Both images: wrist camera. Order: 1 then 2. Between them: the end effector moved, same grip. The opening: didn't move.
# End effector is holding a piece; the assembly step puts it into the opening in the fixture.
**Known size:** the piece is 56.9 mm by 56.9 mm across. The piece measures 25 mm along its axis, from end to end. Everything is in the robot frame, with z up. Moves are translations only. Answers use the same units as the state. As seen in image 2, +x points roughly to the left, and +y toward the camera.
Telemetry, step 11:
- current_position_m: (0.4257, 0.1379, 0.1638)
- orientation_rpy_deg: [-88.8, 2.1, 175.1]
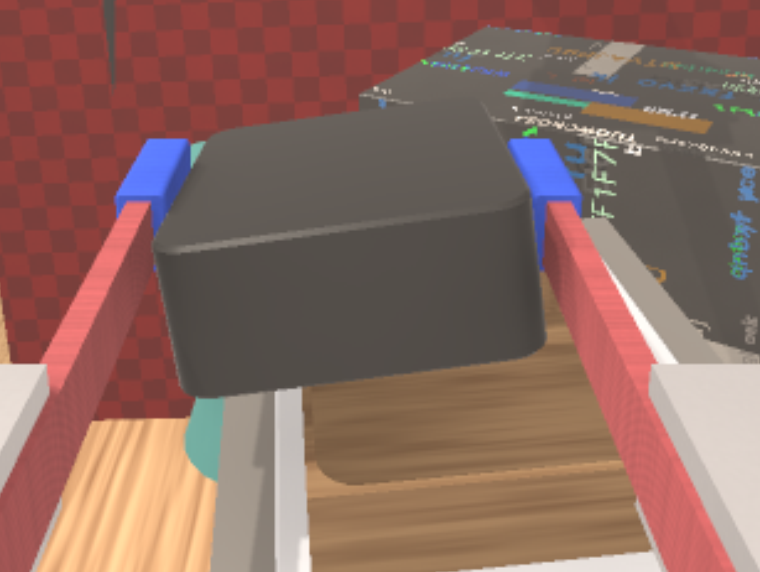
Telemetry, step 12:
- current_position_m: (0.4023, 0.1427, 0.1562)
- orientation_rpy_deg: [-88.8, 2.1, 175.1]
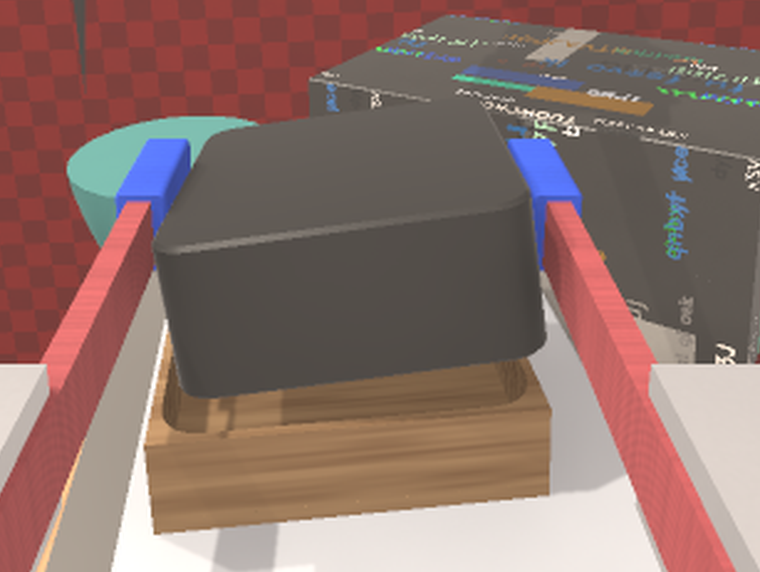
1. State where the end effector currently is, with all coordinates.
(0.4023, 0.1427, 0.1562)

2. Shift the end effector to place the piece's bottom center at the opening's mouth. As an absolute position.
(0.4069, 0.1403, 0.1504)

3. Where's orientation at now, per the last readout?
[-88.8, 2.1, 175.1]

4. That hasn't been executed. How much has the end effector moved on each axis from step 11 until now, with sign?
(-0.0234, 0.0048, -0.0076)

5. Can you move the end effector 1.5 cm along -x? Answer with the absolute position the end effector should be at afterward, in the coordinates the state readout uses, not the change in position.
(0.3873, 0.1427, 0.1562)
